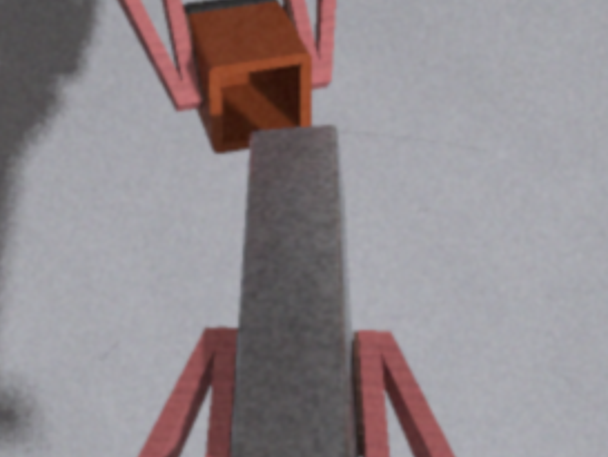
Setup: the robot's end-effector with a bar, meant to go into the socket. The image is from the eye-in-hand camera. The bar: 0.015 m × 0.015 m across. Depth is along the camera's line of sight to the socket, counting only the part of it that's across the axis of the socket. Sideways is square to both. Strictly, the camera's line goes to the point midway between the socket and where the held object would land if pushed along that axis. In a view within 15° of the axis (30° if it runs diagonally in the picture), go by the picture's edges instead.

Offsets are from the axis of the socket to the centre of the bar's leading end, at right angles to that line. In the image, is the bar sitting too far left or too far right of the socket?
Right

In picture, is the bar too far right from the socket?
Yes

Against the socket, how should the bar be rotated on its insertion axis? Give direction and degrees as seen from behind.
Clockwise 6.6°

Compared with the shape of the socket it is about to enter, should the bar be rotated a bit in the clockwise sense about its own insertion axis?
Yes

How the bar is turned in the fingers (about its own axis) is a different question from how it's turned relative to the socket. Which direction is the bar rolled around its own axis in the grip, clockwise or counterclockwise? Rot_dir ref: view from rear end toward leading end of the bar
counterclockwise

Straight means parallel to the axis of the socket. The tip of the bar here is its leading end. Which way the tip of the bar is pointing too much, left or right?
It points too much to the right.

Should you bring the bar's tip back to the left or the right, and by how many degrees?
The left, 15.7°

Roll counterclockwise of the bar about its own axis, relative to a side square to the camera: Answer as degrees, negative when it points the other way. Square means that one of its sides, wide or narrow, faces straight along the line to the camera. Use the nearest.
6.6
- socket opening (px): (261, 104)
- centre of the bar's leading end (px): (297, 162)
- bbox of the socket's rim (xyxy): [220, 63, 301, 144]
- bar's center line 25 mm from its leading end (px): (297, 259)
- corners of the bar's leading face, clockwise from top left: (249, 131), (336, 124), (344, 193), (260, 199)
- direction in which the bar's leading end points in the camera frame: [0.08, -0.54, 0.84]
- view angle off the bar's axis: 36.8 degrees
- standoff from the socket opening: 21.3 mm
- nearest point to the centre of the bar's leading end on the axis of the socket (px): (293, 170)
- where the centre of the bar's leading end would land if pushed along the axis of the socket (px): (265, 98)
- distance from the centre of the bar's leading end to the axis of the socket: 1.6 mm
